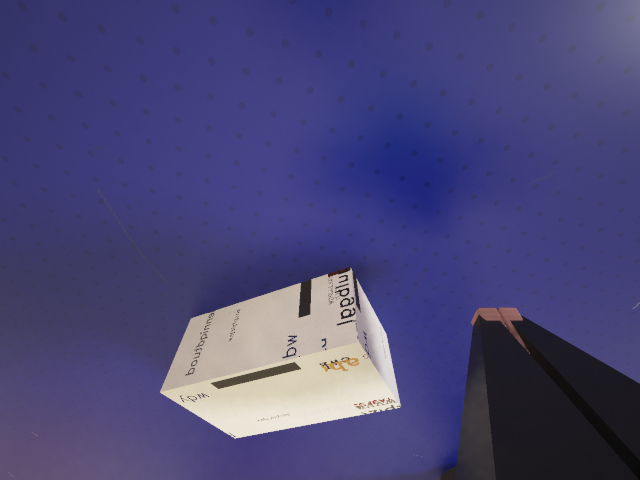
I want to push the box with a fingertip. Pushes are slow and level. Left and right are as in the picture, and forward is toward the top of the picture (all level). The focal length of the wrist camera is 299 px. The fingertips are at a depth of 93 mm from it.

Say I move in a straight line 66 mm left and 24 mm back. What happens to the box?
It slides, and turns counterclockwise by about 20° (seen from above).

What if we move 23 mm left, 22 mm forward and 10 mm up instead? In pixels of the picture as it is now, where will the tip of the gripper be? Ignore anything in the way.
(446, 289)

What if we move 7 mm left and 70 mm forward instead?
(597, 44)
